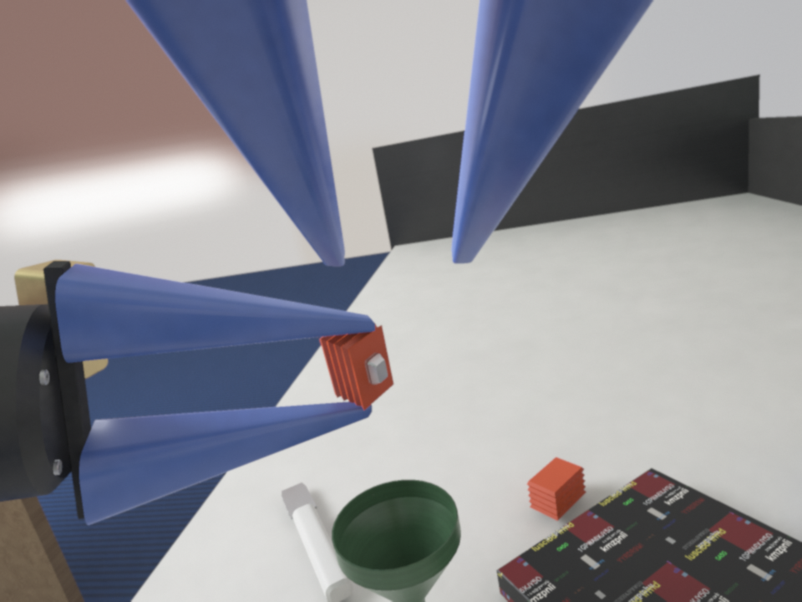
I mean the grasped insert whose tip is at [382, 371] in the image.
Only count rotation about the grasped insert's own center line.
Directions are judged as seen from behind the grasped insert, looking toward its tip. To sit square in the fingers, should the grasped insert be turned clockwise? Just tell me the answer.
No
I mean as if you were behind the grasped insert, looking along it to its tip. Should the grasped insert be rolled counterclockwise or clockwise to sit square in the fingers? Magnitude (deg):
Counterclockwise, 17.9°
